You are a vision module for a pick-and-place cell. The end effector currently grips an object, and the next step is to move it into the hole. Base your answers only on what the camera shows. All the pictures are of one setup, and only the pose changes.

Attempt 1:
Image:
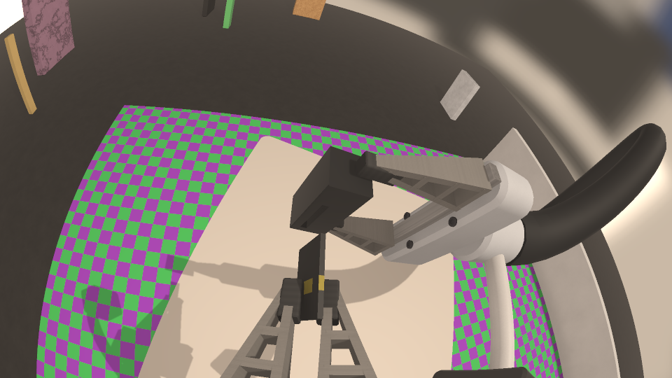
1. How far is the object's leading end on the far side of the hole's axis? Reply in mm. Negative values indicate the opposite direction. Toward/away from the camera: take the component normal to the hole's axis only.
0.0
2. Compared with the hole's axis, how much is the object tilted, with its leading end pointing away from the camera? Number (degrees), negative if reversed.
0
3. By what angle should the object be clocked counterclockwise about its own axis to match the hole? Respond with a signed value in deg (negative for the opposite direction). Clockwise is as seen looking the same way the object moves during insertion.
0
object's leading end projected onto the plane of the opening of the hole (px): (312, 217)
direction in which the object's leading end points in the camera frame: [0.02, -0.85, 0.52]

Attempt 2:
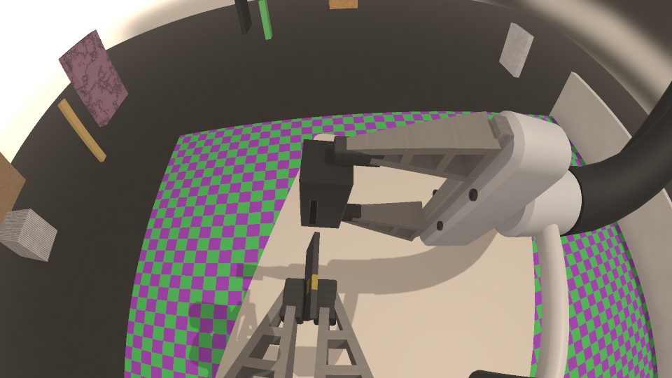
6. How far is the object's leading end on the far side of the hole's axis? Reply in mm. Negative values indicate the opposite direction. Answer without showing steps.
2.3
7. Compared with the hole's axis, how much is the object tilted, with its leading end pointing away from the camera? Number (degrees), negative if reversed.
3
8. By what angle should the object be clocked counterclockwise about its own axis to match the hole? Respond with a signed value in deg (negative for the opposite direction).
7
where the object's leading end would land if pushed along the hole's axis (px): (314, 215)
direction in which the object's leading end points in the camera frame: [0.02, -0.85, 0.52]

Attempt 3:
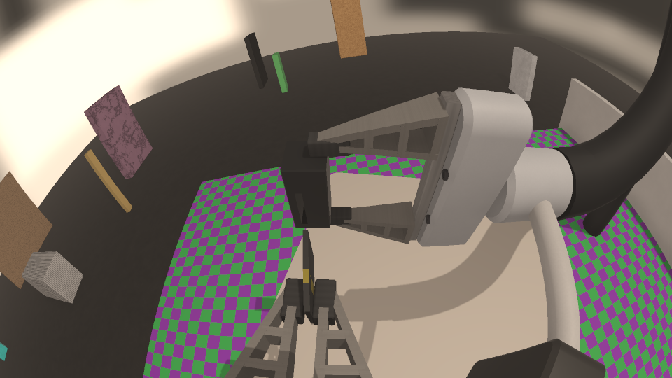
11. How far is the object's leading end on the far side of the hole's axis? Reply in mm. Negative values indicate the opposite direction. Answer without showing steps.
-3.0
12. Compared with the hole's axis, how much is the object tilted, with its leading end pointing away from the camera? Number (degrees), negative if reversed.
1
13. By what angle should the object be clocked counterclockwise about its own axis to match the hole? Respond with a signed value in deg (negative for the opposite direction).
0
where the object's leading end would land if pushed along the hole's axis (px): (311, 207)
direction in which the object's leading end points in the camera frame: [-0.07, -0.77, 0.63]

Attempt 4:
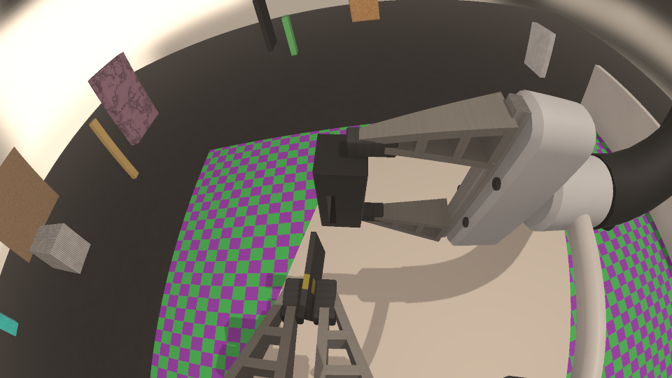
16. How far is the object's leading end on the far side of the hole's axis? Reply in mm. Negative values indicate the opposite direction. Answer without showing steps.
5.3
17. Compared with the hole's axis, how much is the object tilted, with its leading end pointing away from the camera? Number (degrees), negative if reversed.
-1
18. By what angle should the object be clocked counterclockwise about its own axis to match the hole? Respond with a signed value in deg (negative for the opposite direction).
-5
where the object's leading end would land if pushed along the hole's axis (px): (321, 215)
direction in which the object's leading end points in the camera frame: [0.11, -0.85, 0.51]
